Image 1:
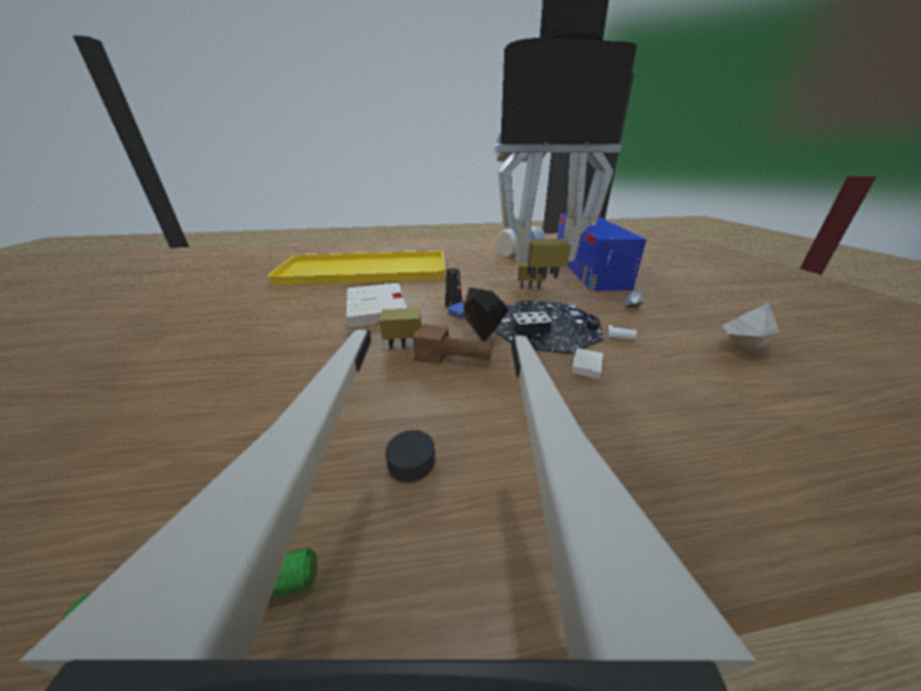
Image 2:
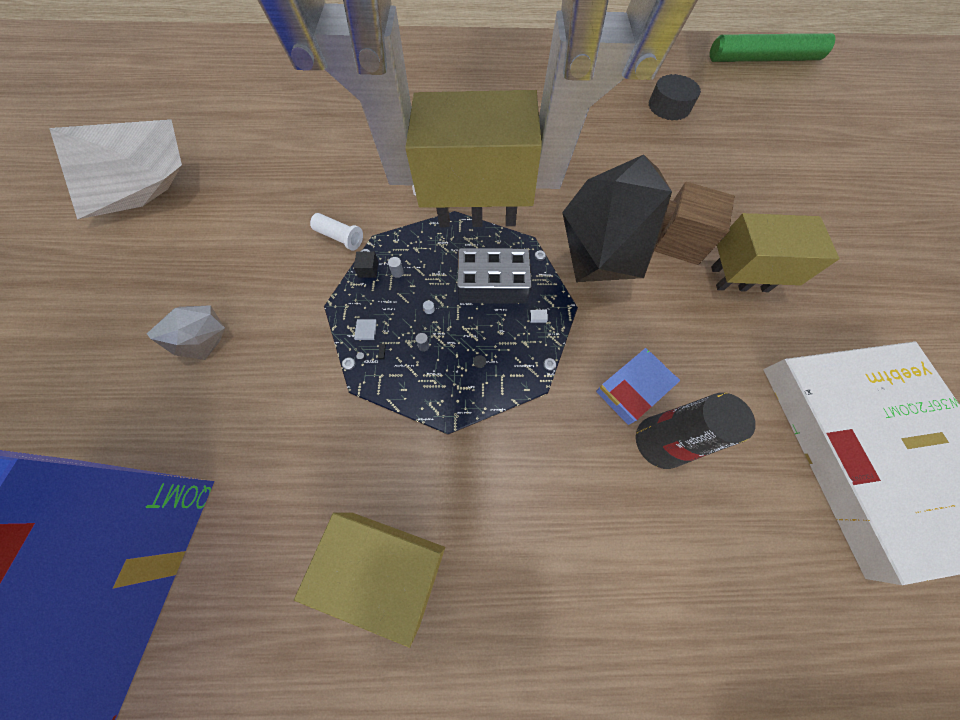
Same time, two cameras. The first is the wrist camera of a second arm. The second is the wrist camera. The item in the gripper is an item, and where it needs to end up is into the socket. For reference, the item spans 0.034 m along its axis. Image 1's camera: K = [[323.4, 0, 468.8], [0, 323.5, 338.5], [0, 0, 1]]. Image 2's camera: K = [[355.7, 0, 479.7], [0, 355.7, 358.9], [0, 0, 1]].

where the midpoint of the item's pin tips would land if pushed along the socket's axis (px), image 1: (537, 313)
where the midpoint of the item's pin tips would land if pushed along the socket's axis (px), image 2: (476, 279)
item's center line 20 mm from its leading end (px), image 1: (545, 256)
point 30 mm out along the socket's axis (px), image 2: (498, 221)
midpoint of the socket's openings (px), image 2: (494, 267)
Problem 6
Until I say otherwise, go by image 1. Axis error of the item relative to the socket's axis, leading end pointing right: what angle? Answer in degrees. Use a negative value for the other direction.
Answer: -3
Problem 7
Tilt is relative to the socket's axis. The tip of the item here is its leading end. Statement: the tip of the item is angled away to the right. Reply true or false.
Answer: false
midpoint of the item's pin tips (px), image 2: (477, 210)
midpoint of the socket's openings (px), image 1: (532, 317)
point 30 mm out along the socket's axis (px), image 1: (535, 290)
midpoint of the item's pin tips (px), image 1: (542, 275)
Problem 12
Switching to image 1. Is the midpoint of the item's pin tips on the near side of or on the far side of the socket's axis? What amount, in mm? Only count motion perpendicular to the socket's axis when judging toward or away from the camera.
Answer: far side, 10 mm
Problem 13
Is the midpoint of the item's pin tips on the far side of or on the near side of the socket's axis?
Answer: far side
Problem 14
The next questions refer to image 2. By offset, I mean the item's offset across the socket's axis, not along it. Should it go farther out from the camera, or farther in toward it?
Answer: Farther out from the camera, 8 mm.
